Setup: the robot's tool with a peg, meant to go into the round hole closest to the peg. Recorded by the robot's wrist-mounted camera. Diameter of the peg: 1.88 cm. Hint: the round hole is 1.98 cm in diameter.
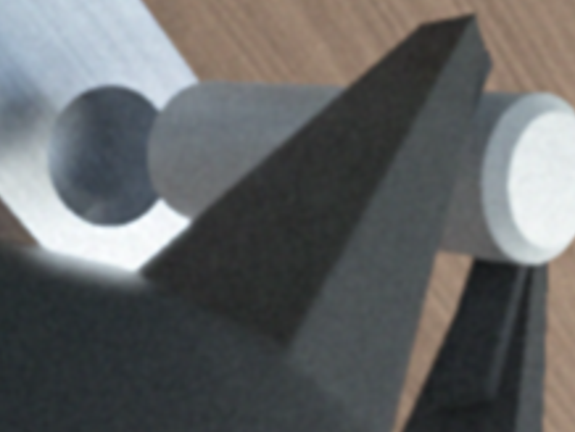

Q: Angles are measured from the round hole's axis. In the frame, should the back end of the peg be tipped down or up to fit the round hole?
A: up
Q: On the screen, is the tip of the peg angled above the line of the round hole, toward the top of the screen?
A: Yes
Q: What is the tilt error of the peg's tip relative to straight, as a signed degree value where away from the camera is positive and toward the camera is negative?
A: +2°
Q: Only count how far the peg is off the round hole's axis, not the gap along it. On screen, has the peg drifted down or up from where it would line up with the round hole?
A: Up
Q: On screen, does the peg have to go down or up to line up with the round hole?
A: Down
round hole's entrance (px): (113, 156)
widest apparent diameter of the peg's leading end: 112 px
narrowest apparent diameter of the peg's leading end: 94 px
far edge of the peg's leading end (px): (246, 151)
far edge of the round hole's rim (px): (173, 155)
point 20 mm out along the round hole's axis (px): (213, 156)
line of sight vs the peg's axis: 37°
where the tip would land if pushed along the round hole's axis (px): (120, 151)
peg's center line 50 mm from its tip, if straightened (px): (500, 149)
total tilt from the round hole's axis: 4°
